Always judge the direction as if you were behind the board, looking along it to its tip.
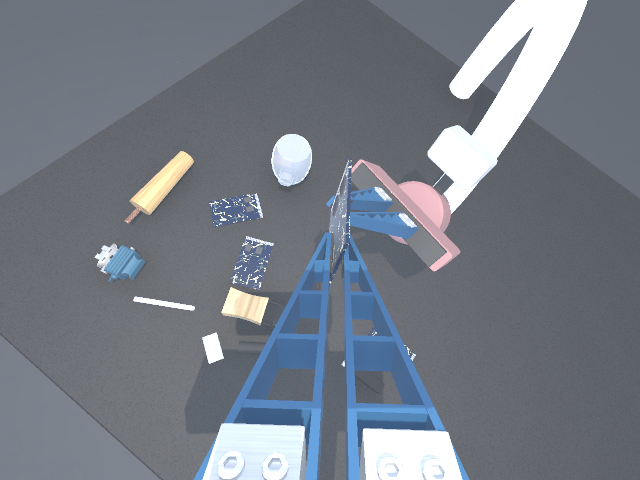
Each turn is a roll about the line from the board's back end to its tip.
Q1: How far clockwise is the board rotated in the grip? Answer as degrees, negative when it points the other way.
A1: 15

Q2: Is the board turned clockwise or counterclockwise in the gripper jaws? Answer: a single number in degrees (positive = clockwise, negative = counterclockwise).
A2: 15
